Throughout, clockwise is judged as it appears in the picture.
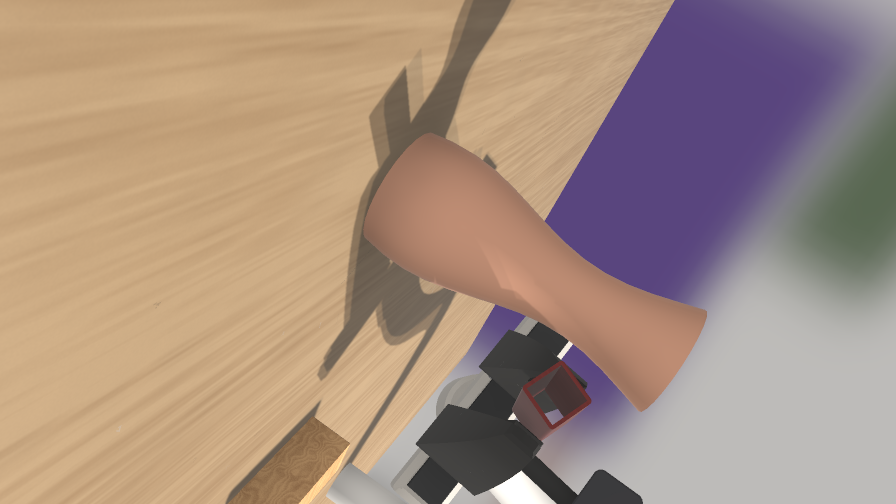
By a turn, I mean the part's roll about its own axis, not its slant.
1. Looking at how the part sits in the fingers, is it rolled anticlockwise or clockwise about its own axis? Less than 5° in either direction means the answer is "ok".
Clockwise
